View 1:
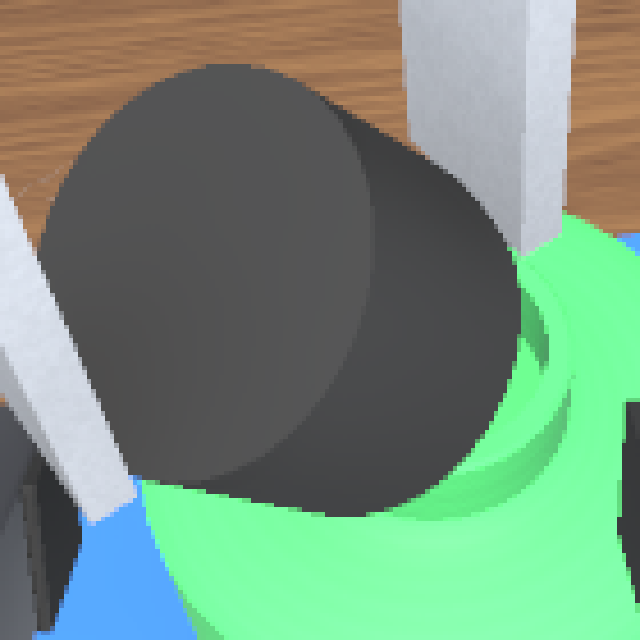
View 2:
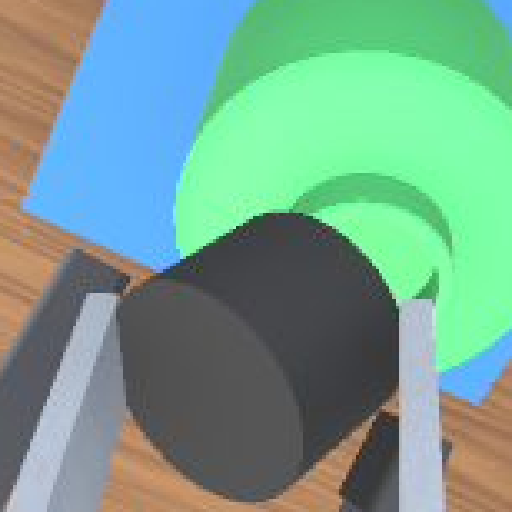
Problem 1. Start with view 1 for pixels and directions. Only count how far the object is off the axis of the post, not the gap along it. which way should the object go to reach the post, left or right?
right

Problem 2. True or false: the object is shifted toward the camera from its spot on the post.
True

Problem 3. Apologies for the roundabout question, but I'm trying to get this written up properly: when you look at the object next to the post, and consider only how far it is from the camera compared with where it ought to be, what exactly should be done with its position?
Move it farther from the camera

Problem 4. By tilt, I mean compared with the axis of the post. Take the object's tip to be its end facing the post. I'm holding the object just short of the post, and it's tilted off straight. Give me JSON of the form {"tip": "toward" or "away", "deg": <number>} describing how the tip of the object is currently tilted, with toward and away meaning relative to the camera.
{"tip": "away", "deg": 16}

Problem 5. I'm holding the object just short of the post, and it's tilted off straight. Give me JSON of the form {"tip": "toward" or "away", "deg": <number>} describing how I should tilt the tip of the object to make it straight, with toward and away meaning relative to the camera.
{"tip": "toward", "deg": 16}

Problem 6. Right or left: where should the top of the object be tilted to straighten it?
right

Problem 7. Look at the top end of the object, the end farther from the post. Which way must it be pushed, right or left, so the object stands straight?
Right

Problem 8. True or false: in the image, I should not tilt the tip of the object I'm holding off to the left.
False
